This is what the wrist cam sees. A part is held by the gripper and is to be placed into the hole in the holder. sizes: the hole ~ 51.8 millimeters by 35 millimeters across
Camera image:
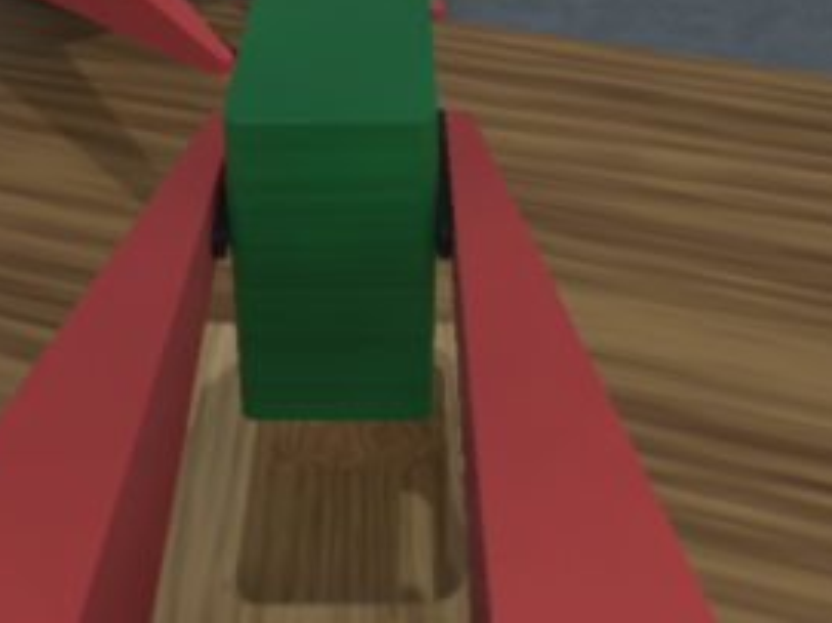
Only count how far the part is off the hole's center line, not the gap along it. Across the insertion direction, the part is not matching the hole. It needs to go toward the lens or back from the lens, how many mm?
Toward the lens, 9.1 mm.

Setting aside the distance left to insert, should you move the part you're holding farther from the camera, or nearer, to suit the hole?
Nearer

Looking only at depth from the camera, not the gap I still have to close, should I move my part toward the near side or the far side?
Toward the near side.
